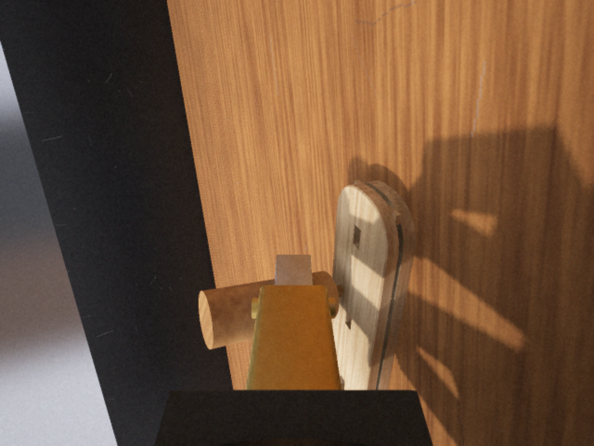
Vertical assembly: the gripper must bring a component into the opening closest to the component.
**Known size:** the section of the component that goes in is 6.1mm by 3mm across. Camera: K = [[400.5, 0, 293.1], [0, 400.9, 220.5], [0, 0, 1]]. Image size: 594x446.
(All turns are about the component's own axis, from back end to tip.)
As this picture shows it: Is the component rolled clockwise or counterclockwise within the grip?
clockwise

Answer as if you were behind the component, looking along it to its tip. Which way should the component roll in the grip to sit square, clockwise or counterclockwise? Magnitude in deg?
counterclockwise, 26 degrees

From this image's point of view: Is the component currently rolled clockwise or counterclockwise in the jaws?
clockwise

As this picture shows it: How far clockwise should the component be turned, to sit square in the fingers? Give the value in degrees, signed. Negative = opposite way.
-26
